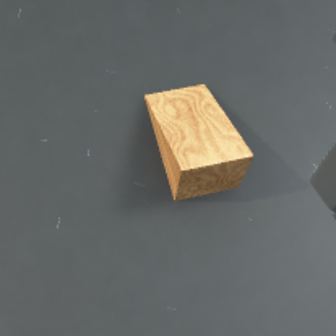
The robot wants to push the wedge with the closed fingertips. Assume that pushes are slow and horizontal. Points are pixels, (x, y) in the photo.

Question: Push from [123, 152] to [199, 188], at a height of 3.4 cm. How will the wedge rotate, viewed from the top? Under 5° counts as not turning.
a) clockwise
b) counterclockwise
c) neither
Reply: b
